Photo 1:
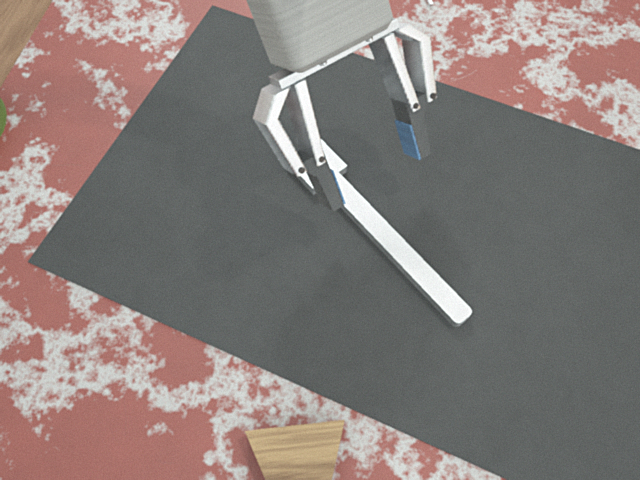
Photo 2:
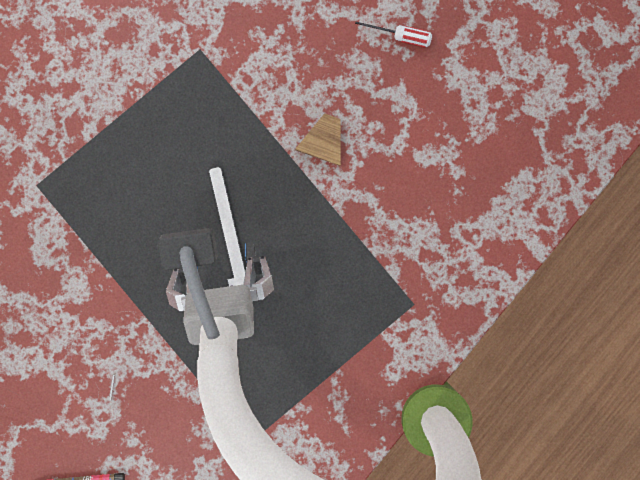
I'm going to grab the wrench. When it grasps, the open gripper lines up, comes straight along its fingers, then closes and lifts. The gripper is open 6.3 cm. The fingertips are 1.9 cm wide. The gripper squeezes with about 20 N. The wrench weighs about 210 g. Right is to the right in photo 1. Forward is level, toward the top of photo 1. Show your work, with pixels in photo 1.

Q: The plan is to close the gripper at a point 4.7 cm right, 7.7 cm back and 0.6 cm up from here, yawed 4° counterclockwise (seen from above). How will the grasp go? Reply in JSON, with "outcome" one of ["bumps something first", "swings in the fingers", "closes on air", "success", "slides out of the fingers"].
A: Open fingertips: (418, 303) and (489, 246)
Their height above the table: 4.3 cm
Way in: clear.
Between the pads: nothing. They close 3.6 cm short of it.
Answer: {"outcome": "closes on air"}
